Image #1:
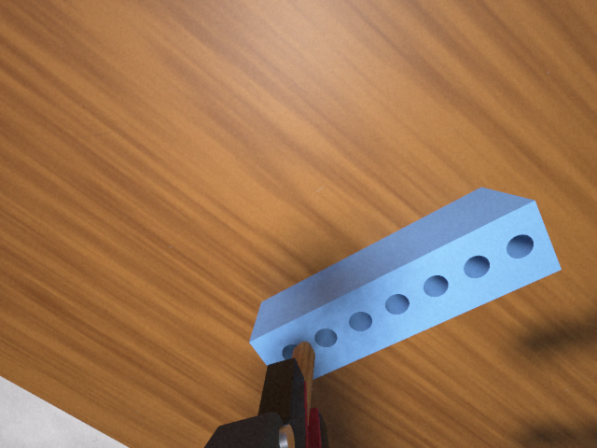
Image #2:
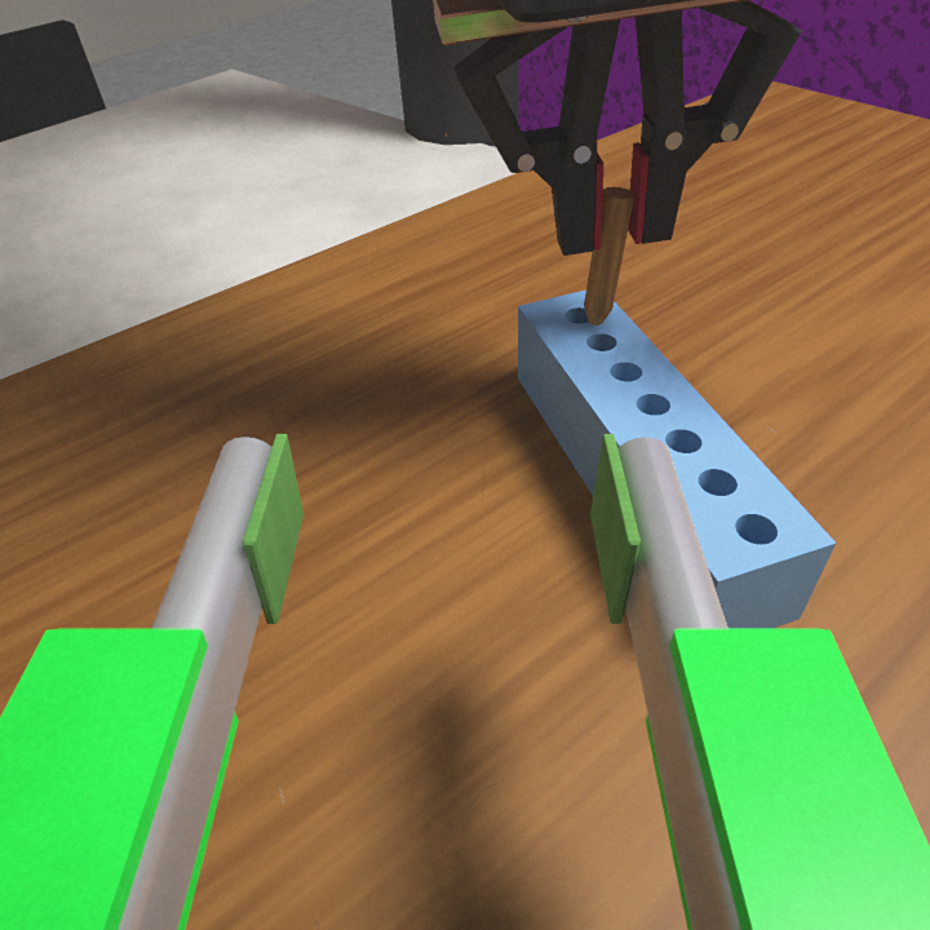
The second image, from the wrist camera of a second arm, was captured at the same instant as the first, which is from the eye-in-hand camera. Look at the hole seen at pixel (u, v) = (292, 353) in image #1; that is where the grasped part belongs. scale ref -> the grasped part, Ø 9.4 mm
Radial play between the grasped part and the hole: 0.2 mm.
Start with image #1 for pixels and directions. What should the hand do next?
Swing the grasped part's back end 5 degrees right and 4 degrees away from the camera, pivoting on its tip. Shift the grasped part 5.3 mm left and 6.0 mm away from the camera. Then guide it straight in.
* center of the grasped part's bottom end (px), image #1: [305, 345]
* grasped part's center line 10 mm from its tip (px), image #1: [302, 362]
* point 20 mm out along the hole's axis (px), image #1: [289, 393]
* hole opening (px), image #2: [579, 315]
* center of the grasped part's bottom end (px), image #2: [595, 321]
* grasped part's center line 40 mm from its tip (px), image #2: [616, 200]
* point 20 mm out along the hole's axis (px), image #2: [583, 261]
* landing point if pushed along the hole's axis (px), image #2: [595, 326]
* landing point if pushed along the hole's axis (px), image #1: [305, 343]

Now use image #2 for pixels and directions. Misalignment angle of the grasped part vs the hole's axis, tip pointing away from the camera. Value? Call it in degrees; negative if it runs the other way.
-5

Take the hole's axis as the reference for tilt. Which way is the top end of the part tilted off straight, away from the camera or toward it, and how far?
Away from the camera, 5 degrees
